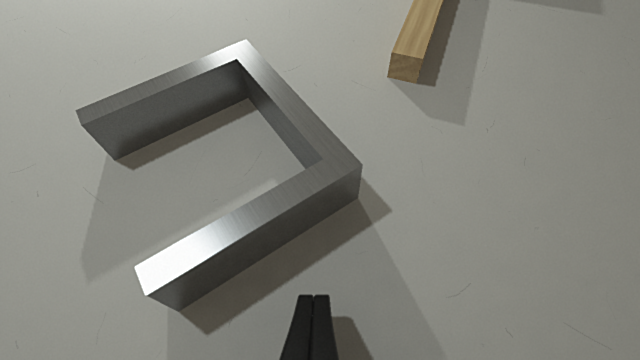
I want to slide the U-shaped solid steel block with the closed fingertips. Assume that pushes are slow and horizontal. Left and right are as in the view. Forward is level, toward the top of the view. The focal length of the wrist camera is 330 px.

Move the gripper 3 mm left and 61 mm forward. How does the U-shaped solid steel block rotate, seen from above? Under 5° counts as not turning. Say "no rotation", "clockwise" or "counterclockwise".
counterclockwise
